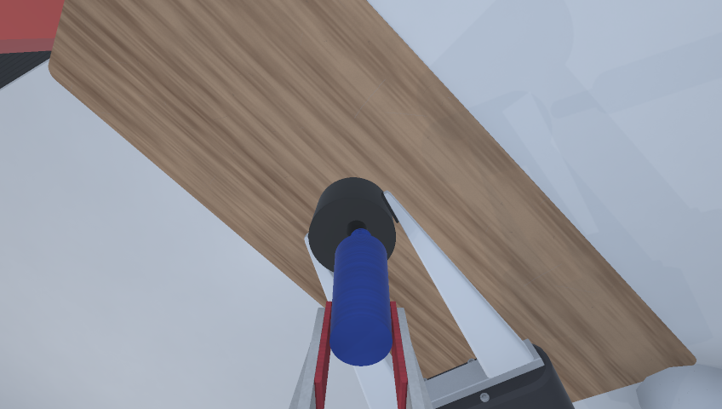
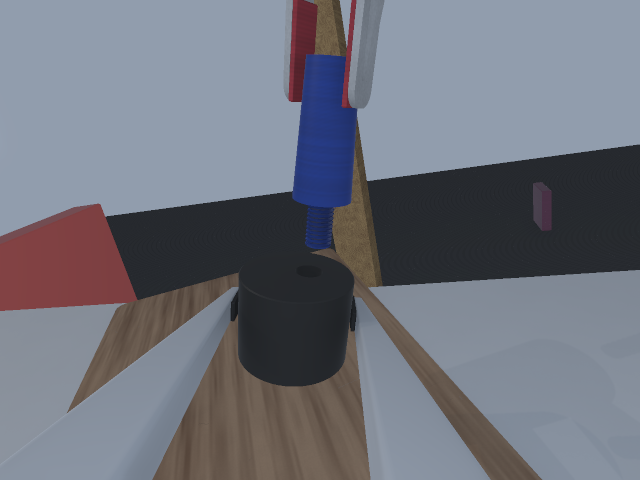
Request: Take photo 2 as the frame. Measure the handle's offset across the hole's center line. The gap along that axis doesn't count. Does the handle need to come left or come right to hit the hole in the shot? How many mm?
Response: Left, 3 mm
